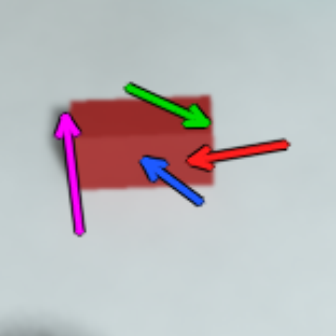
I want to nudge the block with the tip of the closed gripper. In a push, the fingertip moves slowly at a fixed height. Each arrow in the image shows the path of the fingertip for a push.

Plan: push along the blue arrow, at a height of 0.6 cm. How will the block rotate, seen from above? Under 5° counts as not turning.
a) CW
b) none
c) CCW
c
